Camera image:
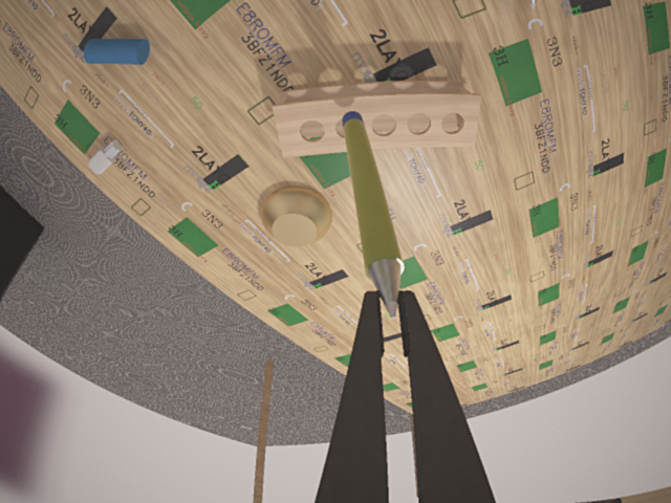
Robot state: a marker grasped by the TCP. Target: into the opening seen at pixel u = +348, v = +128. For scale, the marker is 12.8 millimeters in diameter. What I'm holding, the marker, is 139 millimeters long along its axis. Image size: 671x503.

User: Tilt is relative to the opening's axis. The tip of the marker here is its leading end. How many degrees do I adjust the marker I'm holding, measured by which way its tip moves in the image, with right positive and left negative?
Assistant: 2.7°
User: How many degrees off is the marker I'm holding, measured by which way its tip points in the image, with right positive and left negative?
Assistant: -2.7°
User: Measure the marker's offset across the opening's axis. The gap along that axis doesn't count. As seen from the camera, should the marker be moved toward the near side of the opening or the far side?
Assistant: far
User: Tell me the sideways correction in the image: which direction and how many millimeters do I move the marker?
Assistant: Left, 3.1 mm
